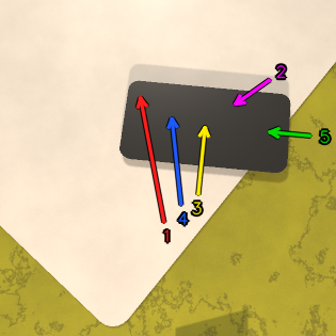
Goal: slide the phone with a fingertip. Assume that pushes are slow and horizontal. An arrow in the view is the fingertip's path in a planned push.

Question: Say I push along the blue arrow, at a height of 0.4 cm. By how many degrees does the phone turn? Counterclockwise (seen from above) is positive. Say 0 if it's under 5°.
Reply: -31
